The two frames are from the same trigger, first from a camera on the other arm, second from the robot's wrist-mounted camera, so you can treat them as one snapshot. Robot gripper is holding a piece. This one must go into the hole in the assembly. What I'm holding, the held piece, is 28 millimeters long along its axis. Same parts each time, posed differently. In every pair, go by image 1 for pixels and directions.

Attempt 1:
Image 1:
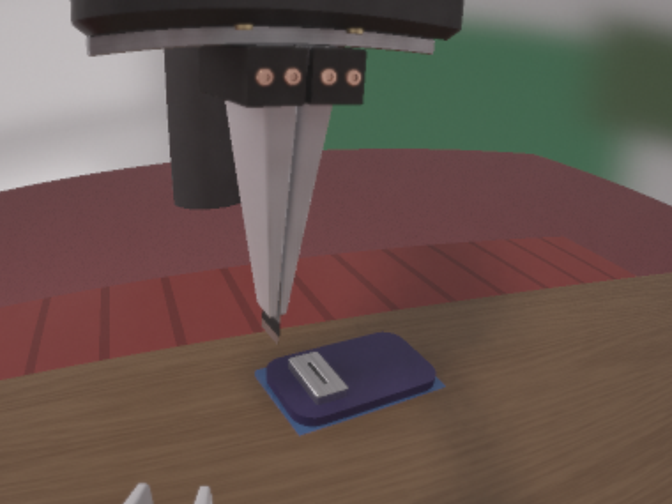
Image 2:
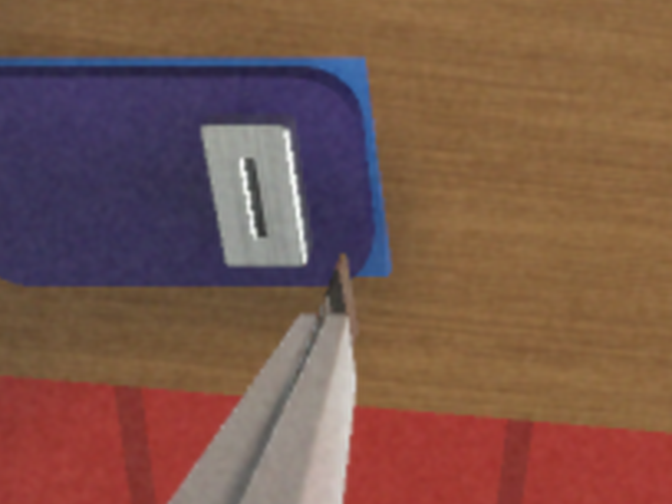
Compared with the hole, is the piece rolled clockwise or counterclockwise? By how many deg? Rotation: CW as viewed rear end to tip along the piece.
2° counterclockwise
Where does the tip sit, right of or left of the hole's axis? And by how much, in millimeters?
19.9 mm left
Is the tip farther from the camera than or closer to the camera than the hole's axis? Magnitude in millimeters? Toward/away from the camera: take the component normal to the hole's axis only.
8.1 mm closer
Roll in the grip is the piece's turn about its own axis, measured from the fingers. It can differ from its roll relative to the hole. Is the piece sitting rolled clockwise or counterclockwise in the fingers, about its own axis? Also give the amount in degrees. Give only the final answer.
2° counterclockwise
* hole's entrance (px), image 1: x=317, y=372
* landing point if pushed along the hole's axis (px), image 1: x=270, y=382
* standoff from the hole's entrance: 23.6 mm

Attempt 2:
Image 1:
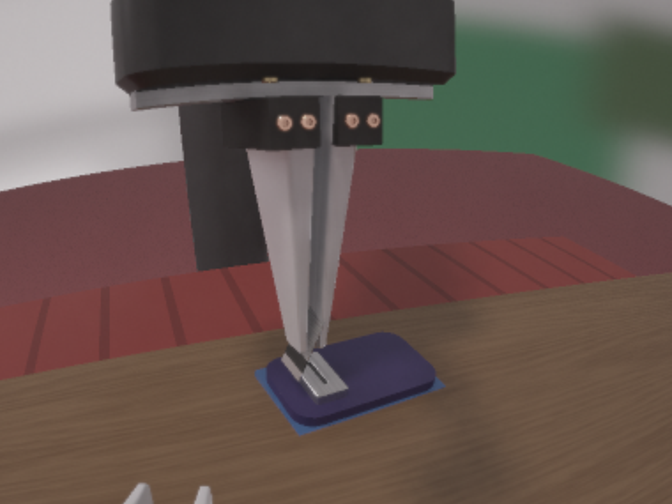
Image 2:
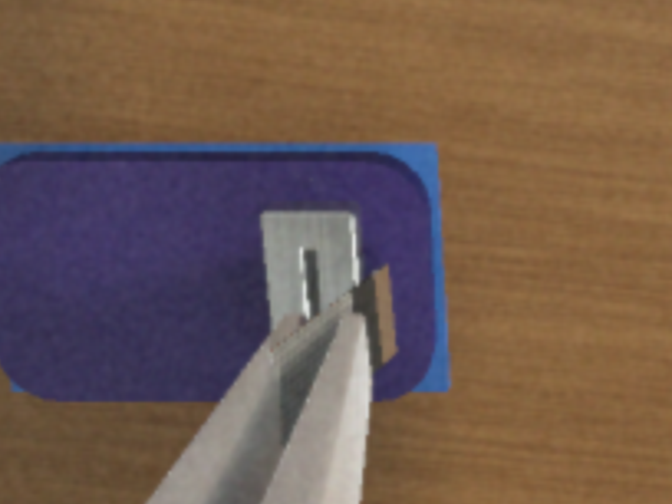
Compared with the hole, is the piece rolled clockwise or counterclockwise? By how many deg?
3° counterclockwise
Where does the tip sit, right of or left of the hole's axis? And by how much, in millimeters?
11.5 mm left
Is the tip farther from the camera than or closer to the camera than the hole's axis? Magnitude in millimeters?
7.5 mm closer
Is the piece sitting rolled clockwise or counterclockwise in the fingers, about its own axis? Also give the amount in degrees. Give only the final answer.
3° counterclockwise
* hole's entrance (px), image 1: x=317, y=372
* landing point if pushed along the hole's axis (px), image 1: x=289, y=381
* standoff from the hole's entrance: 6.1 mm

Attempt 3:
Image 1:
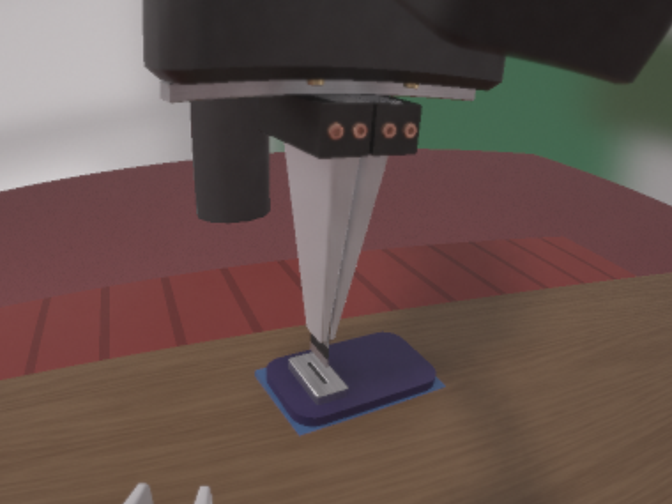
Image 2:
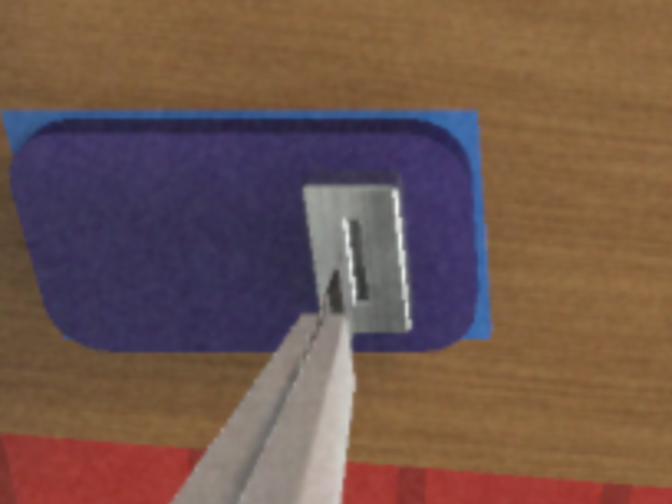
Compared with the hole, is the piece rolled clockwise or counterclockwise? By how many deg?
0°
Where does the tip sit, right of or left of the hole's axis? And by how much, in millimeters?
0.0 mm
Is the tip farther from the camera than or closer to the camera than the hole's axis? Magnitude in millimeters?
0.0 mm
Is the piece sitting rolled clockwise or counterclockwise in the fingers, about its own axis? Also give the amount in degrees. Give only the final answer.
0°
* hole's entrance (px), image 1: x=317, y=372
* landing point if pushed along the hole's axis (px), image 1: x=317, y=372
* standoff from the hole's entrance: 7.8 mm
